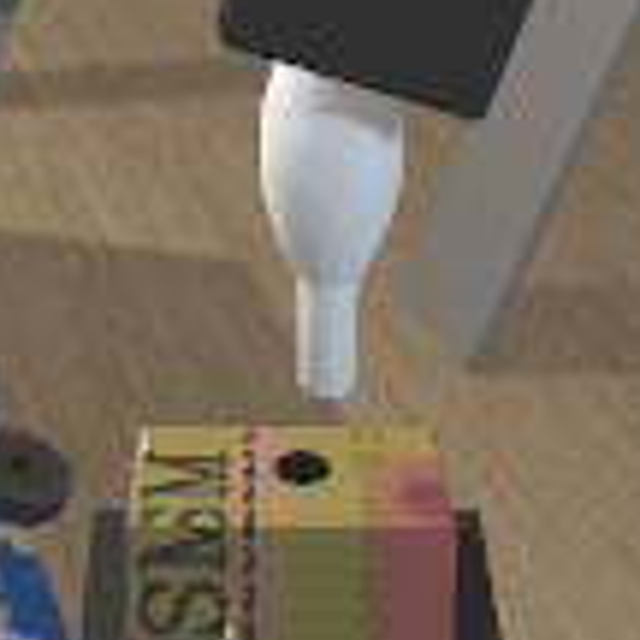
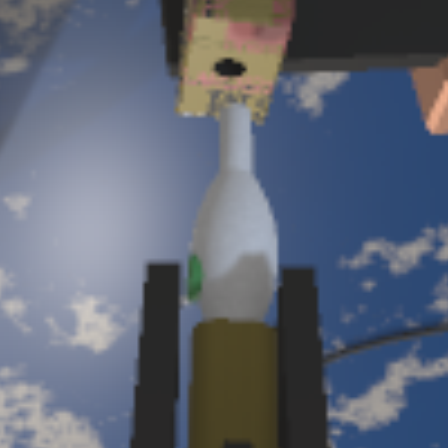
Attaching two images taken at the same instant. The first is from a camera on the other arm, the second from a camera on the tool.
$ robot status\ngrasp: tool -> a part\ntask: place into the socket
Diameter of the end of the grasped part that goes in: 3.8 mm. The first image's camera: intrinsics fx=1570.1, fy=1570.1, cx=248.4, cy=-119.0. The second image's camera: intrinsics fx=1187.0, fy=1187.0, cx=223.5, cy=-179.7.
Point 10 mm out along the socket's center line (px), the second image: (225, 140)

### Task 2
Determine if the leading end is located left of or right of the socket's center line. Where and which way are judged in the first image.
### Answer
Right
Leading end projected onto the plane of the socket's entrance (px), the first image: (326, 475)

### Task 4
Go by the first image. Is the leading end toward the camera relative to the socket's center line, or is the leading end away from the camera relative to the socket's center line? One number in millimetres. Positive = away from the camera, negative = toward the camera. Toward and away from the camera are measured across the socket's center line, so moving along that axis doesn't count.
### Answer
-0.8
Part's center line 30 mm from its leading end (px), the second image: (233, 372)
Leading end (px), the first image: (327, 383)
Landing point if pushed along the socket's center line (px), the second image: (238, 61)
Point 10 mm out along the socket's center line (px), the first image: (303, 338)
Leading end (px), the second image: (235, 112)
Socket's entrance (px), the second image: (229, 68)
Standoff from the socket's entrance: 7.1 mm

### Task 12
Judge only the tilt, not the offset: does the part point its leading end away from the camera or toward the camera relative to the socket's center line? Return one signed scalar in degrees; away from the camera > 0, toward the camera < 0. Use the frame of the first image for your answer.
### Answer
2

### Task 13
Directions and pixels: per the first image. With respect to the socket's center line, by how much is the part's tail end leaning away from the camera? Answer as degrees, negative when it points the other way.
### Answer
-2
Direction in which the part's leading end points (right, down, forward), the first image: [0.00, 0.97, 0.25]
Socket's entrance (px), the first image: (302, 467)

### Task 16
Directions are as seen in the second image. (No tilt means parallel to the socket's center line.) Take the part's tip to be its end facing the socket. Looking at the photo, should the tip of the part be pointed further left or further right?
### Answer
It should be pointed further right.

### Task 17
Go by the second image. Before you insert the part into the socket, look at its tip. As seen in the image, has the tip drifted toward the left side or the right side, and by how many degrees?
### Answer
The left side, 2 degrees

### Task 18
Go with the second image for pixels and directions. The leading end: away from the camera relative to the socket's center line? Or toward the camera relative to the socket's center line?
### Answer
Toward
